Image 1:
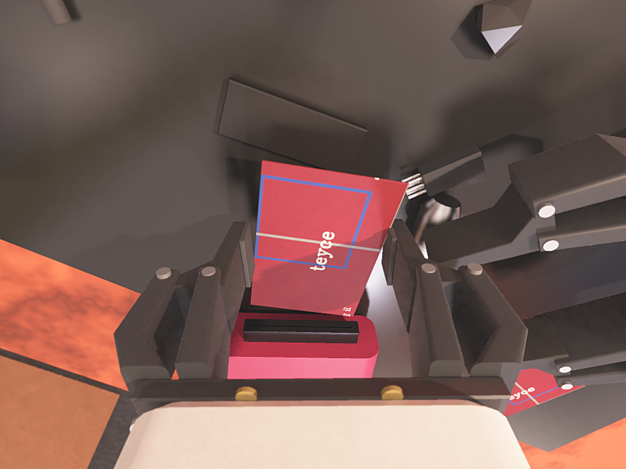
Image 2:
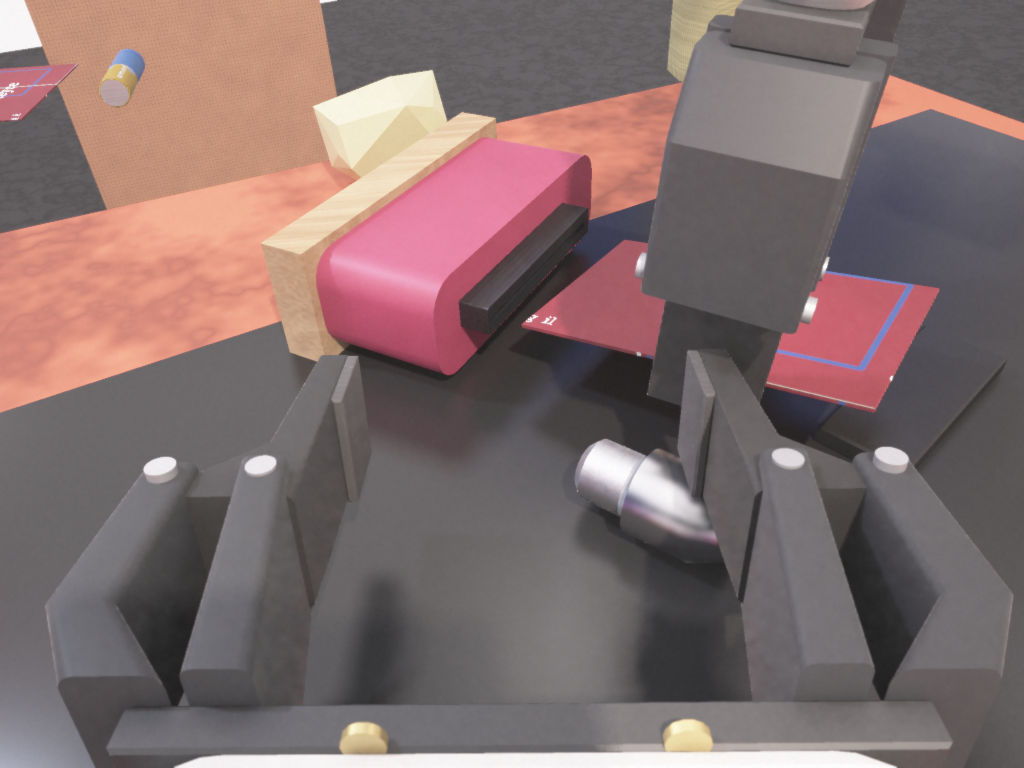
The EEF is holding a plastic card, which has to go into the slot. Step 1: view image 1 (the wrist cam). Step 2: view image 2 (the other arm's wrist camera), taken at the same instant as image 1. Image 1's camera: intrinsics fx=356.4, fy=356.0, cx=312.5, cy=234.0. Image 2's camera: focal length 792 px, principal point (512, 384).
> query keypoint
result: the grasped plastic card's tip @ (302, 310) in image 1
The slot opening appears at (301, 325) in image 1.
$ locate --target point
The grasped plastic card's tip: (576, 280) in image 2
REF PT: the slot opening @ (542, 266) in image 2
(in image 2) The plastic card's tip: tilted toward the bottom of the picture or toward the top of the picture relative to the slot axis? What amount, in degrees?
Down, 3°
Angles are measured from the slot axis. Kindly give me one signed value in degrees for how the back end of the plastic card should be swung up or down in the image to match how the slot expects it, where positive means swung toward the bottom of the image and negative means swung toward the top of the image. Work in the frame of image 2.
+3°
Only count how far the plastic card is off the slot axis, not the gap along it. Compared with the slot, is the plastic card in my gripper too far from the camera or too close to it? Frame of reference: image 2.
It's too far from the camera.
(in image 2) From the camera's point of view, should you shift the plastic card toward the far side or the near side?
The near side
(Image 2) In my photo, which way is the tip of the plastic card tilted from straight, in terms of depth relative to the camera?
Away from the camera
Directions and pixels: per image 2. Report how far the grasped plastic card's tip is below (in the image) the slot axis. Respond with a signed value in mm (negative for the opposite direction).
+1.4
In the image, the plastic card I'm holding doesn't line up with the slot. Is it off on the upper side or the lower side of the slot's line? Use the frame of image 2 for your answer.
lower
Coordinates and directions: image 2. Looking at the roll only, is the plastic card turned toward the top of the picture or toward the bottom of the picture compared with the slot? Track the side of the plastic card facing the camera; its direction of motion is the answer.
Up
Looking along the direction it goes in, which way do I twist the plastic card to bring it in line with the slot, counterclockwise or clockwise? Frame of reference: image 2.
Twist it 2° counterclockwise.
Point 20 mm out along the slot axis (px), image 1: (303, 299)
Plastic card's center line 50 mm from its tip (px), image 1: (319, 242)
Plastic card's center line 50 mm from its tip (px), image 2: (750, 313)
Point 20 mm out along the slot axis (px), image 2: (608, 282)
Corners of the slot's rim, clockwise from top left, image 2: (582, 223), (582, 227), (496, 316), (496, 311)
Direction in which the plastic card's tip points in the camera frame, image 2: [-0.81, -0.24, 0.54]
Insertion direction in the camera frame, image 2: [-0.88, -0.28, 0.39]
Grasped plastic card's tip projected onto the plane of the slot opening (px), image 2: (542, 271)
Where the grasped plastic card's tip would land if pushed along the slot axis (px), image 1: (301, 323)
